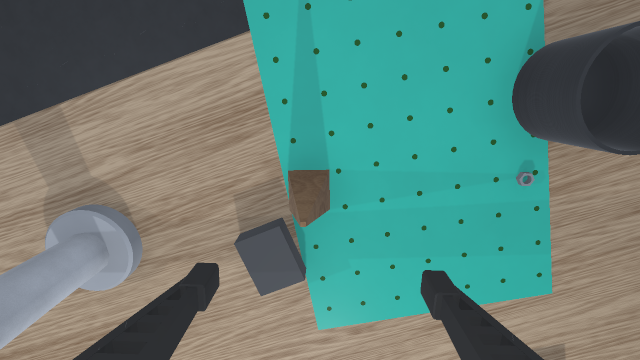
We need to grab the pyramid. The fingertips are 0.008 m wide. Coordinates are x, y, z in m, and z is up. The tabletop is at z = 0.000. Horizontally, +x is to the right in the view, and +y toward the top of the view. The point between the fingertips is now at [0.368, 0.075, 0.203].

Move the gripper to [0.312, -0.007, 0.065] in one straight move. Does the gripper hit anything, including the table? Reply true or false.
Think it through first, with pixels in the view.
Path of the gripper's tip: [319, 278] to [257, 278]
Height above the table: 0.203 m to 0.065 m
Nothing is in the way.
Answer: false
